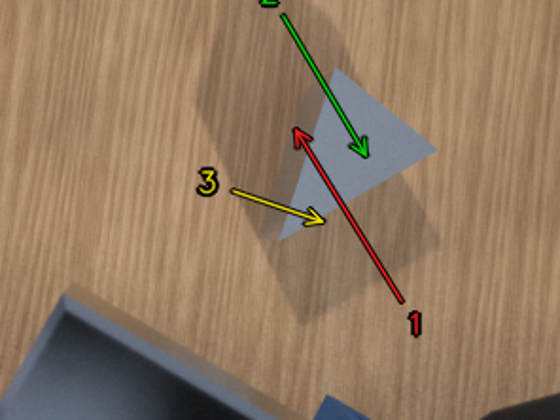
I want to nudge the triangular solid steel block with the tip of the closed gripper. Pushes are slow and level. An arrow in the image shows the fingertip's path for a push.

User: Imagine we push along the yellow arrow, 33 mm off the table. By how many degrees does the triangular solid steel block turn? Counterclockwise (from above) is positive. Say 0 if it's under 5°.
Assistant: 30
